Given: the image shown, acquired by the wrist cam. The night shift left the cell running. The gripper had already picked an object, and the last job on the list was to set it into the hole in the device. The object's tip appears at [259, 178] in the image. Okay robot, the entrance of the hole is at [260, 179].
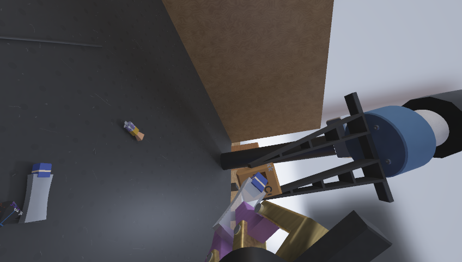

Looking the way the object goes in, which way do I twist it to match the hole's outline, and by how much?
Clockwise, 30°
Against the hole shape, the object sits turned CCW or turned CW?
CCW
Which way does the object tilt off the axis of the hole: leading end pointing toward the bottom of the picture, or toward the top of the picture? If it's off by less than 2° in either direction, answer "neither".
Up
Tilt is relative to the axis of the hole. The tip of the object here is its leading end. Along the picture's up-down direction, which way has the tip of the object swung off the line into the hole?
Upward
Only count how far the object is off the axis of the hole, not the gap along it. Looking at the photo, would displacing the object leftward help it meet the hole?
No
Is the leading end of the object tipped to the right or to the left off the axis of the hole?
Right
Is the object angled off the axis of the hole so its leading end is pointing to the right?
Yes
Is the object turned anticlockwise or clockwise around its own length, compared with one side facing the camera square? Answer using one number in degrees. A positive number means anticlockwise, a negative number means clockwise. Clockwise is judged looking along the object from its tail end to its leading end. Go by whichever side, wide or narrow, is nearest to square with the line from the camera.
-16
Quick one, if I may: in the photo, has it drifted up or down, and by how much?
Up, 4.2 mm
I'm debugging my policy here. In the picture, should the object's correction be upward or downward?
Downward
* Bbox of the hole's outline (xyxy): [252, 171, 268, 187]
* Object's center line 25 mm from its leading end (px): [246, 201]
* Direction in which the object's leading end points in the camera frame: [0.46, -0.39, 0.80]
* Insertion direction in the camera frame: [0.10, 0.07, 0.99]
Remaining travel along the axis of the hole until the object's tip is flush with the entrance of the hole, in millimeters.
Can't tell exactly when looking along the axis: probably 10 to 28 mm. A side view would help.
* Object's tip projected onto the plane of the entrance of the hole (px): [258, 174]
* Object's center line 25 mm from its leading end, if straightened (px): [261, 186]
